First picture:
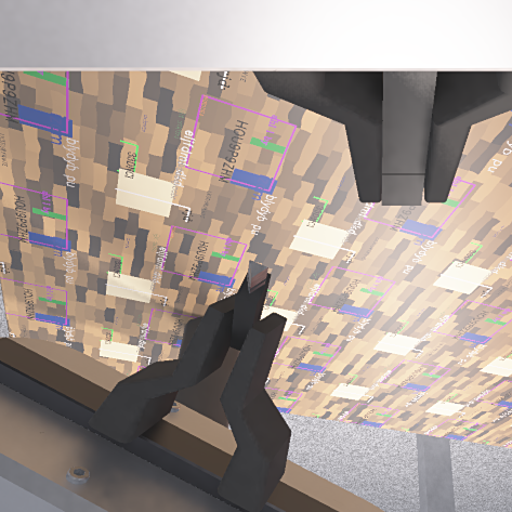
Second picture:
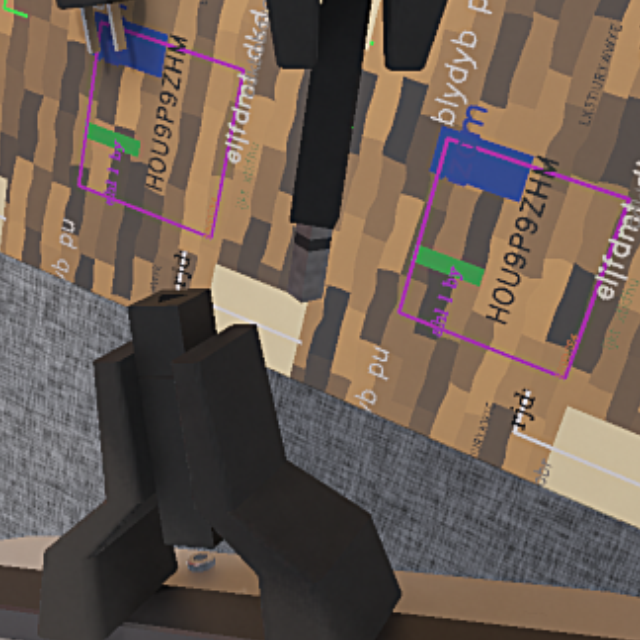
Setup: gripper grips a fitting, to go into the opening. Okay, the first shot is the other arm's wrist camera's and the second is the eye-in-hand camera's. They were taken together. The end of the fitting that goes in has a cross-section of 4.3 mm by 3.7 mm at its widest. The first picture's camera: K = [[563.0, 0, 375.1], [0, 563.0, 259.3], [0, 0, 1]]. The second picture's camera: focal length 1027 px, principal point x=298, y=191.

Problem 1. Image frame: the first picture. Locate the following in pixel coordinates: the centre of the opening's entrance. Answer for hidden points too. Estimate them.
x=400, y=188
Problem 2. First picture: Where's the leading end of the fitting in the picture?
x=256, y=268
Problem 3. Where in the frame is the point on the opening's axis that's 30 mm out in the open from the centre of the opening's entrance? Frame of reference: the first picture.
x=396, y=259
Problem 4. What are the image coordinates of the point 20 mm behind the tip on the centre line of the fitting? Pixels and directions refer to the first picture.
x=250, y=301
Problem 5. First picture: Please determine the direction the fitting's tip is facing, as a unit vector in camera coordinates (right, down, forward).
[0.25, -0.41, -0.88]
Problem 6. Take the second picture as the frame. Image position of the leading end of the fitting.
x=303, y=298
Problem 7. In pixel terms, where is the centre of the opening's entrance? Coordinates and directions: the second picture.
x=169, y=297
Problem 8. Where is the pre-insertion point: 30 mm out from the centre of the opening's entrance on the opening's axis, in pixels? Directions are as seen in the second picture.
x=137, y=90
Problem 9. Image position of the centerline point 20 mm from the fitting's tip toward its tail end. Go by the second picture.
x=328, y=127
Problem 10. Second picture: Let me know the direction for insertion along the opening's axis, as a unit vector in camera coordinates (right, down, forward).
[0.13, 0.98, 0.13]
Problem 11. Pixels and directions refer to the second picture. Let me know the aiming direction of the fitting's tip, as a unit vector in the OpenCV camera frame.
[-0.14, 0.98, 0.15]
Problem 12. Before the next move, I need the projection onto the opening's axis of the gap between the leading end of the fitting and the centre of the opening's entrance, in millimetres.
4.0
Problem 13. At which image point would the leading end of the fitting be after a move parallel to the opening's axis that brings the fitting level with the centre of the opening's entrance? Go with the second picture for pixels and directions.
x=307, y=332
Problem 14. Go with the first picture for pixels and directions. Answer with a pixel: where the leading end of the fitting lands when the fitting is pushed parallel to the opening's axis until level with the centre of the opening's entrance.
x=252, y=258
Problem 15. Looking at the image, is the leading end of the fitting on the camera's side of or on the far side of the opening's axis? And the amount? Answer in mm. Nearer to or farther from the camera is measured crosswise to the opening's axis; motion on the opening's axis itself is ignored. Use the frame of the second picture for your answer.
30.5 mm to the camera's side
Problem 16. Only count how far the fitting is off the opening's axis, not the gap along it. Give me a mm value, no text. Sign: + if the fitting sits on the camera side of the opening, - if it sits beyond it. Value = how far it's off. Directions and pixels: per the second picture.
30.5
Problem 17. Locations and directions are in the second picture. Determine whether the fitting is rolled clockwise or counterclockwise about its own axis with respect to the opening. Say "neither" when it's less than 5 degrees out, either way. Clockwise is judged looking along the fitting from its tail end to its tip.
Counterclockwise
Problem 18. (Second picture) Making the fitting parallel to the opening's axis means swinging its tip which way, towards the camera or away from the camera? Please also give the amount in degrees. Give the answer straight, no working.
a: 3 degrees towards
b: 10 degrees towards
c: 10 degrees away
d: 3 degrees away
a
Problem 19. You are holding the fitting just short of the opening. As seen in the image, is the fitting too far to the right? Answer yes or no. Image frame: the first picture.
No
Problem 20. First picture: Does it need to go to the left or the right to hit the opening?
right
